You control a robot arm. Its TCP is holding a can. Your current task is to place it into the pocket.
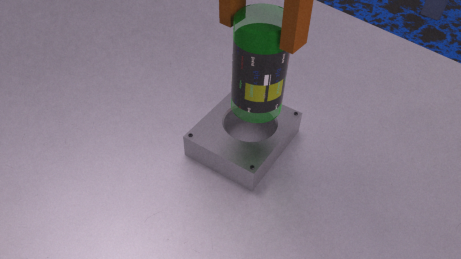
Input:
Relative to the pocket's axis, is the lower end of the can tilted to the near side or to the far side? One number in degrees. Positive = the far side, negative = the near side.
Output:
0
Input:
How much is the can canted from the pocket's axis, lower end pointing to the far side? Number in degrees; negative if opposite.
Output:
0
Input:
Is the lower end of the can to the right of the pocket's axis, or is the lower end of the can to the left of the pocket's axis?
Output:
right
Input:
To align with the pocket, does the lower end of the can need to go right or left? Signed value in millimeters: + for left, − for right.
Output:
+4.8
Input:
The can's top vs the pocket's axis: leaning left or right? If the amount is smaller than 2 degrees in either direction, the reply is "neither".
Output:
neither
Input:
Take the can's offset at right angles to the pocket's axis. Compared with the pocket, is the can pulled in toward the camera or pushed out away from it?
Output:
Pulled in
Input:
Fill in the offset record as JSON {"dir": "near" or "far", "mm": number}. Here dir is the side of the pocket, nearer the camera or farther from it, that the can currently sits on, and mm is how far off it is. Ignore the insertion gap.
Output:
{"dir": "near", "mm": 12.5}
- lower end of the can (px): (255, 107)
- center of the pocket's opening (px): (249, 121)
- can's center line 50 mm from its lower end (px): (259, 65)
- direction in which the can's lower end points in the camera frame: [-0.02, 0.71, 0.71]
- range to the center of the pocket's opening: 41.3 cm
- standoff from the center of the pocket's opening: 32.5 mm
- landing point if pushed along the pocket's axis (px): (253, 130)
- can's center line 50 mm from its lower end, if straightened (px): (259, 65)
